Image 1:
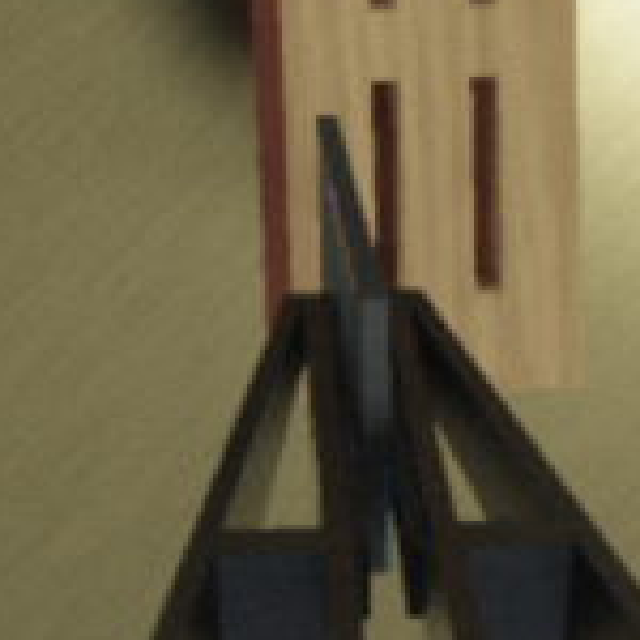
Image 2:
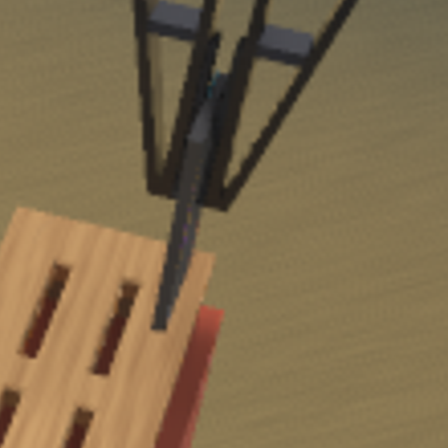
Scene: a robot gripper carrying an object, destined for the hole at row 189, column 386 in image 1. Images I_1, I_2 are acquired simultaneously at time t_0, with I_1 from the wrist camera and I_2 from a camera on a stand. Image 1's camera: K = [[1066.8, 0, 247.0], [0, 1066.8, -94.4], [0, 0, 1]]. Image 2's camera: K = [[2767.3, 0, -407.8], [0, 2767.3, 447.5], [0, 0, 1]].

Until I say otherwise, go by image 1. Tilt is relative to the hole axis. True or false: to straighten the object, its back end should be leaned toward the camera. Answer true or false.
true
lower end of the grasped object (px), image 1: [328, 221]
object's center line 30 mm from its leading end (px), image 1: [372, 423]
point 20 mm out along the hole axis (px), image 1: [413, 267]
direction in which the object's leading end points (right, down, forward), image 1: [-0.04, -0.23, 0.97]
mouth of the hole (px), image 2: [116, 325]
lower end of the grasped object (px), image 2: [171, 295]
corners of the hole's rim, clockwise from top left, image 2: [125, 278], [141, 282], [107, 375], [90, 371]
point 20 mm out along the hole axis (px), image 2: [139, 222]
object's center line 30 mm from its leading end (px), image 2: [207, 117]
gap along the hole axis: 8.4 mm
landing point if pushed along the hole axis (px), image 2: [161, 337]
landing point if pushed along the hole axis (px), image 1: [323, 192]
